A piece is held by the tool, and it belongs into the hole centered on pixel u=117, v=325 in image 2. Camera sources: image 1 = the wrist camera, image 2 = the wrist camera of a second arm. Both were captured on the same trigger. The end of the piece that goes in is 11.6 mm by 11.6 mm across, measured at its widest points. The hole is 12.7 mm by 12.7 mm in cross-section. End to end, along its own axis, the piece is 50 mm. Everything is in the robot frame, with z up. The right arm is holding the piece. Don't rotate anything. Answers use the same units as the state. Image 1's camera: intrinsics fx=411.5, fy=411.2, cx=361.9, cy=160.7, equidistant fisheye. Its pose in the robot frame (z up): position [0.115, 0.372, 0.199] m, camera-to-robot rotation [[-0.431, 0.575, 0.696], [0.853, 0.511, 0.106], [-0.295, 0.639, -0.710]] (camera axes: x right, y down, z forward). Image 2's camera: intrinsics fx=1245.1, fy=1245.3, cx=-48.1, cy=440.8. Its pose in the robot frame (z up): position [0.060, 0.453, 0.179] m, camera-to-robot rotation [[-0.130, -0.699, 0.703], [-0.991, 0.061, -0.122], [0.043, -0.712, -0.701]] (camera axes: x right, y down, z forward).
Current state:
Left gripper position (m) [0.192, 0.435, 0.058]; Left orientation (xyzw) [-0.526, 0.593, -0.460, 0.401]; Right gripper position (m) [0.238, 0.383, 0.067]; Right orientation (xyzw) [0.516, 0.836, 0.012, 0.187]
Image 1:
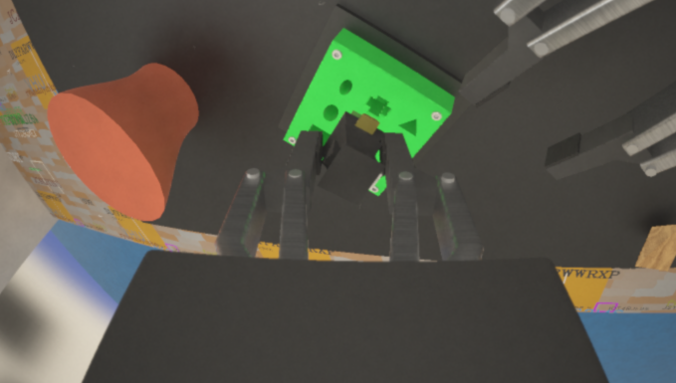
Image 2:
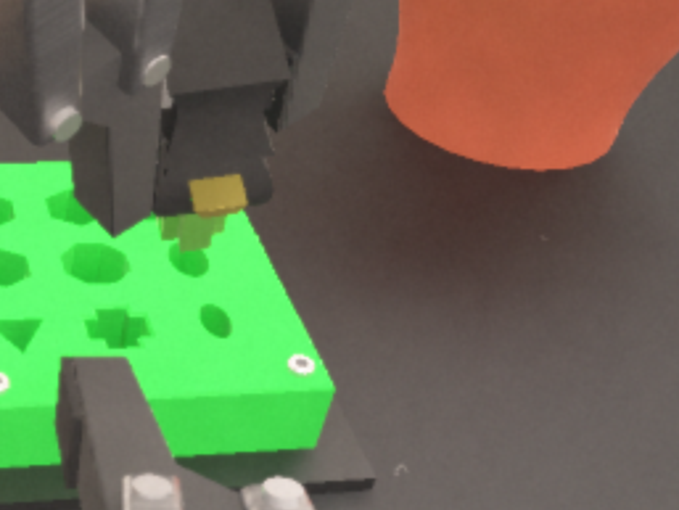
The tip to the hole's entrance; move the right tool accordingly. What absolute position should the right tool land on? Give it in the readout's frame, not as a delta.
[0.243, 0.392, 0.040]
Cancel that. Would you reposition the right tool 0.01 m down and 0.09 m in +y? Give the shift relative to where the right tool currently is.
[0.000, 0.090, -0.010]
